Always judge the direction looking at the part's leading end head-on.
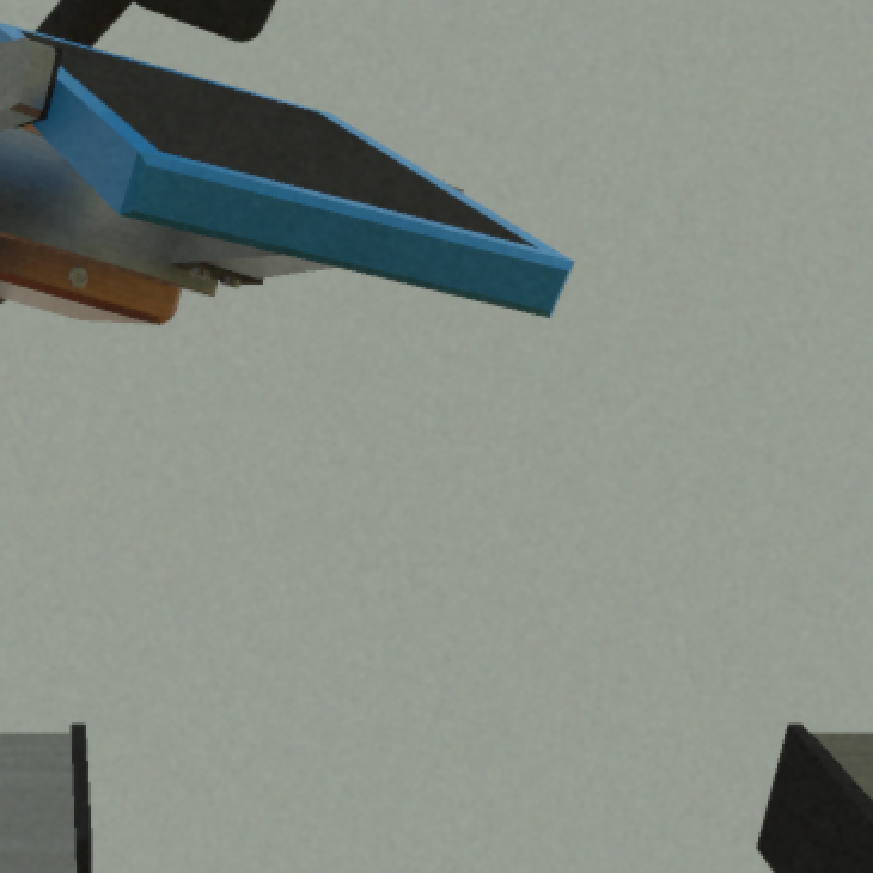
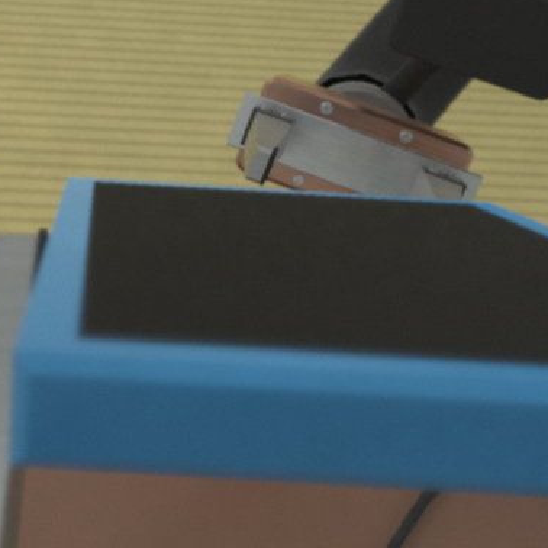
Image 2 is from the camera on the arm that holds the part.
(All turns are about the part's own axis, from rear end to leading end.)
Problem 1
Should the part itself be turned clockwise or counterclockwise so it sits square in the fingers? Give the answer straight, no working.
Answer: Clockwise
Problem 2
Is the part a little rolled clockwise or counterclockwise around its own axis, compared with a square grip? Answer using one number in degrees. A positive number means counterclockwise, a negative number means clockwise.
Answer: 3
